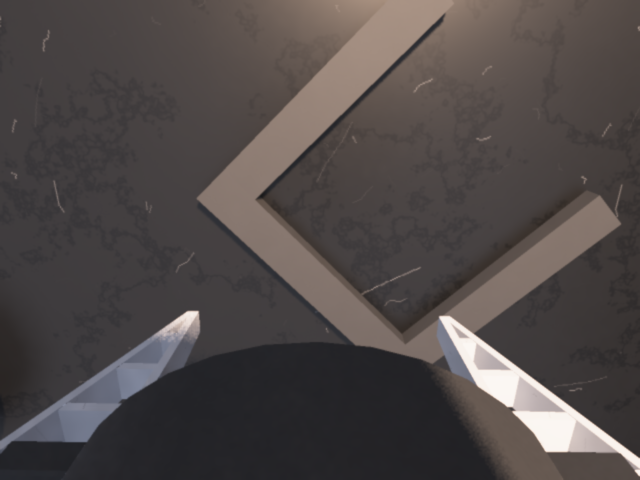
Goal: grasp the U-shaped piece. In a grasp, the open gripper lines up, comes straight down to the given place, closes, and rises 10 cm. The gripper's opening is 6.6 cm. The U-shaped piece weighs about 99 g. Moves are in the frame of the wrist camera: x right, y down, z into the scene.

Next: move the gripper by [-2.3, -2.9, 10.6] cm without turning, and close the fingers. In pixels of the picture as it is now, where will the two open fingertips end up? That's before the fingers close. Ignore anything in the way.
[212, 227] and [337, 230]

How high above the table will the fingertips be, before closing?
1.7 cm

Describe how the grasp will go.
The fingers miss it, and close on air.

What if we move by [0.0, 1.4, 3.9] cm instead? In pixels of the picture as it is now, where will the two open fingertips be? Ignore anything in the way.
[229, 339] and [408, 343]
